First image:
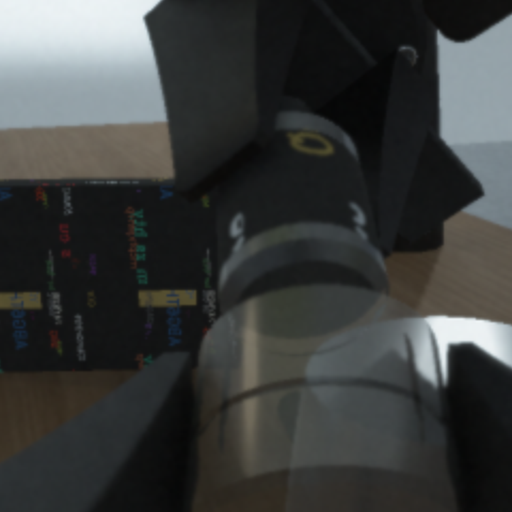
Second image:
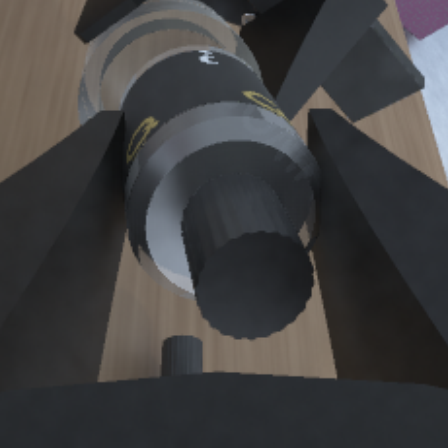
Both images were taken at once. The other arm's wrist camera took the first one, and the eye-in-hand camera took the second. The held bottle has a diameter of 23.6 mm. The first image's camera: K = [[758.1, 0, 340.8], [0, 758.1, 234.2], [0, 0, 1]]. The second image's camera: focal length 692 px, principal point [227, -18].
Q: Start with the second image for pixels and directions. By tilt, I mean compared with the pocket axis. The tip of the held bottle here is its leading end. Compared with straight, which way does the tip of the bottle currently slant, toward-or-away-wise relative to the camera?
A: Toward the camera

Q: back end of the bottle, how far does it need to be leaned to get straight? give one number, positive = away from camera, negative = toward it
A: -5°

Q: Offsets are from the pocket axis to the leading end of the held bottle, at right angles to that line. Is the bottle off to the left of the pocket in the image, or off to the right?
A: It's off to the right.
